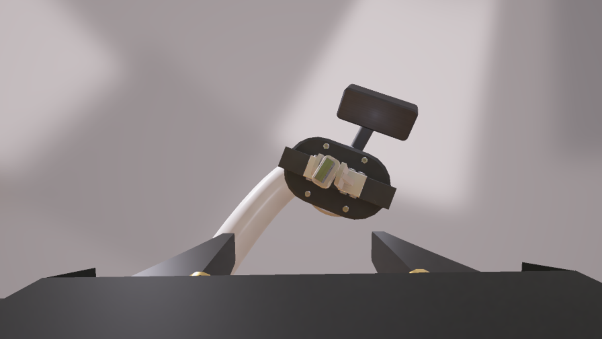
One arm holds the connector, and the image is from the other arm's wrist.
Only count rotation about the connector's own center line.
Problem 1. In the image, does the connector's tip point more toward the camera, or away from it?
toward

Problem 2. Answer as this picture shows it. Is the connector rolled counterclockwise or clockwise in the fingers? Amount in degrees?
11° clockwise

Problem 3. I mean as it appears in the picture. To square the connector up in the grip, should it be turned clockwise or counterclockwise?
counterclockwise
